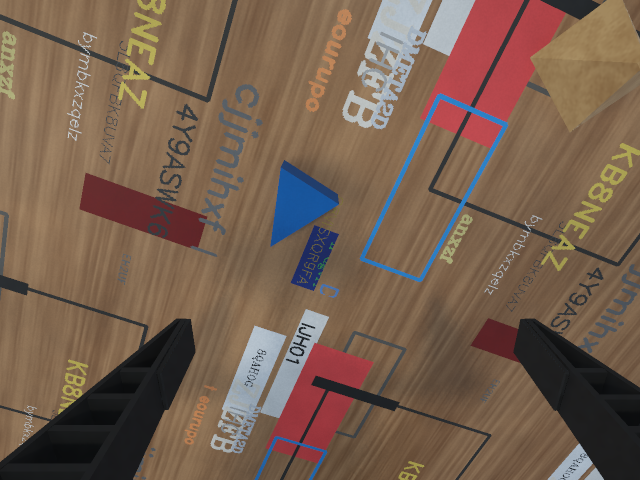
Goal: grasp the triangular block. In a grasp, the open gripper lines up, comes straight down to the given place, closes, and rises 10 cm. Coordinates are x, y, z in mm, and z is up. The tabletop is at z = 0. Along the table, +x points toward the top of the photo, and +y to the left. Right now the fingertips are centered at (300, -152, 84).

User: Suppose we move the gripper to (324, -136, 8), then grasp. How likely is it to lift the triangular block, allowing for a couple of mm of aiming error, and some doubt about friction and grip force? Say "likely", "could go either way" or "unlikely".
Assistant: likely

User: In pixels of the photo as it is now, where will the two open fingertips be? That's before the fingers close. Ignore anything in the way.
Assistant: (202, 196) and (419, 195)

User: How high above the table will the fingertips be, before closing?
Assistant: 8 mm

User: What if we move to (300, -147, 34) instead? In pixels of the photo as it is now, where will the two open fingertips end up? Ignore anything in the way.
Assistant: (218, 267) and (454, 266)

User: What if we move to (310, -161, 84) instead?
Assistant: (219, 306) and (552, 306)

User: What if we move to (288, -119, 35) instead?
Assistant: (157, 292) and (388, 292)
